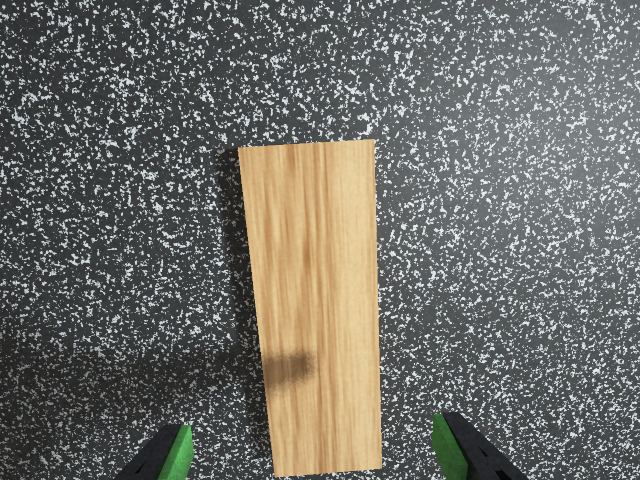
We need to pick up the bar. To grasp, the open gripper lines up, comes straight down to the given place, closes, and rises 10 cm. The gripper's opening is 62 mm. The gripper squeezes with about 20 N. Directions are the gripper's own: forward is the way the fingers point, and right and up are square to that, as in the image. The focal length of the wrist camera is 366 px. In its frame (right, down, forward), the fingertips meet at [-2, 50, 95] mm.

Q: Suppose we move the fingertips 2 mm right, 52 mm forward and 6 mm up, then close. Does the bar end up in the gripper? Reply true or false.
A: true

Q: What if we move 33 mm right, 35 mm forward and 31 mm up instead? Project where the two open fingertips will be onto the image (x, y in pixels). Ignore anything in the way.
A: [315, 275] and [499, 270]

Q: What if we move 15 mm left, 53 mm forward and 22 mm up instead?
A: [188, 286] and [351, 281]

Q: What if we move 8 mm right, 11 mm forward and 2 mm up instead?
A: [230, 403] and [445, 394]

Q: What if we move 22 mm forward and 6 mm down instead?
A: [215, 402] and [408, 394]

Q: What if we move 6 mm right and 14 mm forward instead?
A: [226, 402] and [435, 393]

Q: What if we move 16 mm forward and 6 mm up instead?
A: [206, 381] and [415, 372]
